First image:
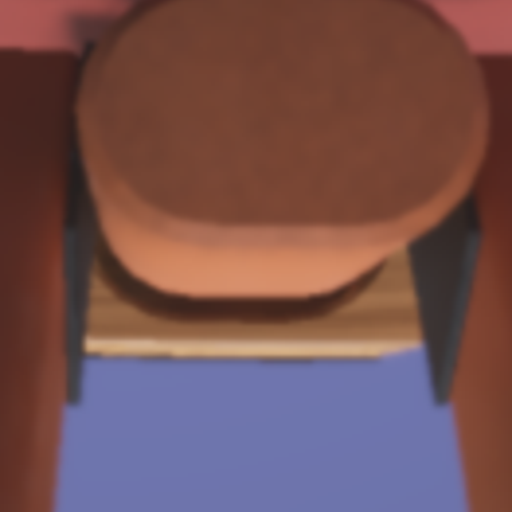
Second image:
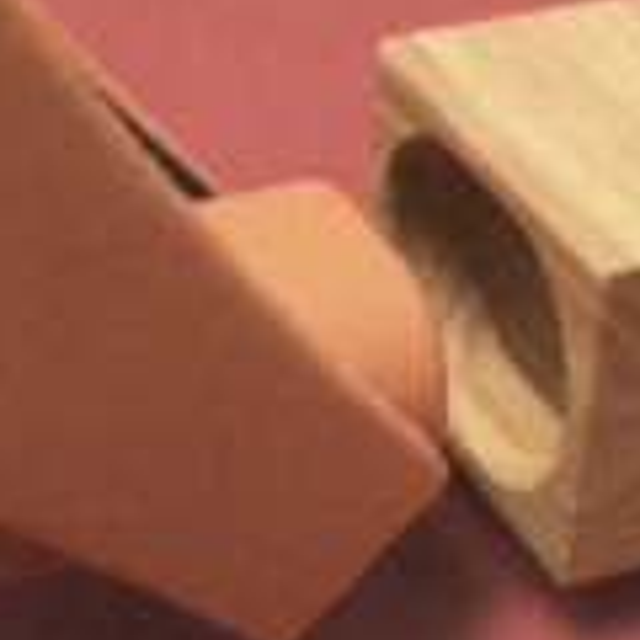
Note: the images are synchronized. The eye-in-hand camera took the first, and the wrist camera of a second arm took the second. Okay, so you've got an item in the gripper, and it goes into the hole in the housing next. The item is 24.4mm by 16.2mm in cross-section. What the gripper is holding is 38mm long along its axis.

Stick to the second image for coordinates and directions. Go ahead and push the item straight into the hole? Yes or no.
Yes. It's lined up and straight, so push it straight in.
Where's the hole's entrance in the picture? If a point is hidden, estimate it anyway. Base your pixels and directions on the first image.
(237, 208)
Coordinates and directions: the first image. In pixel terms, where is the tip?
(246, 199)
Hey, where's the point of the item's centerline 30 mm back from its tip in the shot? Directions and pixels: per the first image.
(276, 132)
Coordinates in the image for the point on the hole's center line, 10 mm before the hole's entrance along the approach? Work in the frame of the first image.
(244, 193)
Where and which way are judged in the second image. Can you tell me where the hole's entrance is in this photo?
(467, 312)
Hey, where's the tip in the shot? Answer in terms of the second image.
(376, 327)
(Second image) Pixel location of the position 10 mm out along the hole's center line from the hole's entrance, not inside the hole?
(337, 340)
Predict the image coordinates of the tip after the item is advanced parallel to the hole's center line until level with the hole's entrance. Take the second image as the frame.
(465, 308)
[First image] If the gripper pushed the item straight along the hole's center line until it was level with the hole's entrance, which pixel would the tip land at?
(241, 210)
